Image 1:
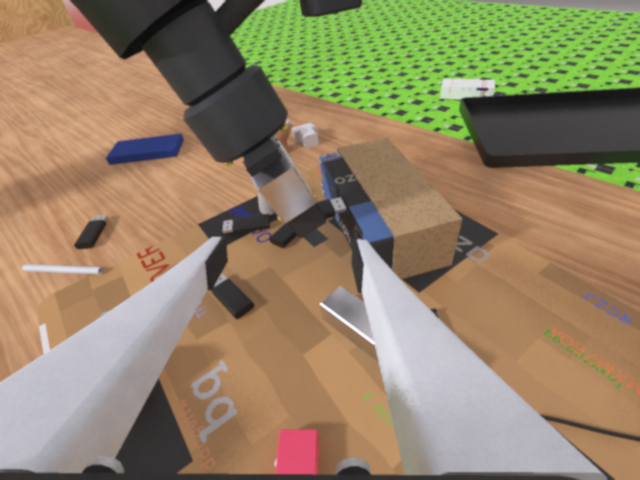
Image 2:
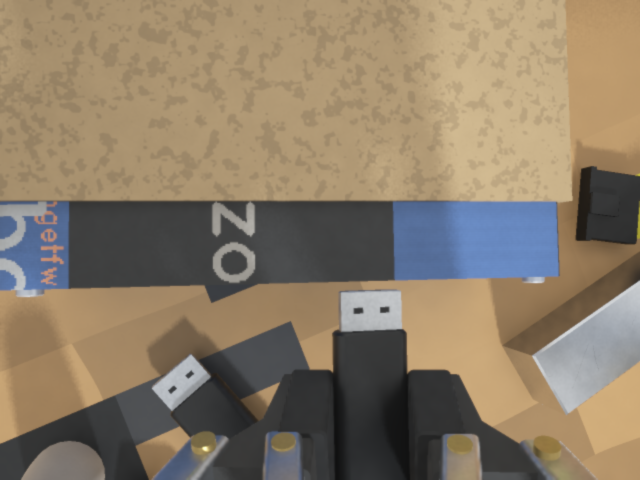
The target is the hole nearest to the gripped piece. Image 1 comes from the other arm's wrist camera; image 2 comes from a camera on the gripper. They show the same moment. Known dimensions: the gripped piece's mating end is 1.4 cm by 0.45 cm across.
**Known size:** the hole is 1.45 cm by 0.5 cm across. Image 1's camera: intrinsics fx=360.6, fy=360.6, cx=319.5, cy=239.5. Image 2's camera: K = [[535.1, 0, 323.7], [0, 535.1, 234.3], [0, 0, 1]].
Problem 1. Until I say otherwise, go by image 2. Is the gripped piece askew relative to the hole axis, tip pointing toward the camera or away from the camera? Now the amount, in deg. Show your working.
Tip at (368, 290)
30 mm back along its center line: (371, 423)
If it were straight, that would be at (371, 423)
The difference has a component of 0.0 px toward the camera
At about 1.39 px/mm, that's 0.0 / 1.39 = 0.0 mm
Its tail end leans asin(0.0 / 30) = 0° that way
=> 0 degrees
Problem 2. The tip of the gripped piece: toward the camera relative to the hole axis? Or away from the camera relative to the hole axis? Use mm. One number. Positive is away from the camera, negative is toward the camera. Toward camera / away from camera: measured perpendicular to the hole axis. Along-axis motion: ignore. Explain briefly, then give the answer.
Image 2: tip at (368, 290), hole at (339, 279)
Image 1: tip at (343, 204), hole at (344, 209)
Let g be the gap along the axis, d the offset away from image 2's camera, and s the offset to the right in image 2
s ≈ 6.8 mm
In image 2 it looks 2.6 mm out along the axis: 1.0 g - 0.04 d = 2.6
In image 1 it looks -3.8 mm across the axis (down is positive): 0.89 d + 0.46 s = -3.8
Solving: g = 2.3 mm, d = -7.8 mm
=> -7.8
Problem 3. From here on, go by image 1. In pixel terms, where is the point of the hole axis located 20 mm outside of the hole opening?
(320, 215)
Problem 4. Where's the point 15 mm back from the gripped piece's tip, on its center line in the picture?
(325, 209)
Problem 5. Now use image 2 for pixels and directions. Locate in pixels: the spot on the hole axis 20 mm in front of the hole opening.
(340, 362)
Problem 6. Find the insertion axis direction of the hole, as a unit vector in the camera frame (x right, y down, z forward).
[-0.02, -1.00, 0.04]
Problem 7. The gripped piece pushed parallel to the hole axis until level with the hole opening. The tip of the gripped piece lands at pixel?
(368, 280)
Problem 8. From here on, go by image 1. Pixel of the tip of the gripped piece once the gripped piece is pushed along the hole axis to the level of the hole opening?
(346, 204)
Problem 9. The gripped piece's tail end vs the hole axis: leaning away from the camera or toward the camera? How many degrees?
0 degrees
